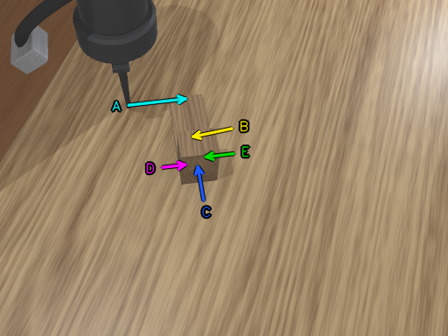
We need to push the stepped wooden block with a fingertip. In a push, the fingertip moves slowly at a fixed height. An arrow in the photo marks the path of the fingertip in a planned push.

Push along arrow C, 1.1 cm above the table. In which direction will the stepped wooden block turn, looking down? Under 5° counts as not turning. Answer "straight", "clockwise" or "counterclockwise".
straight
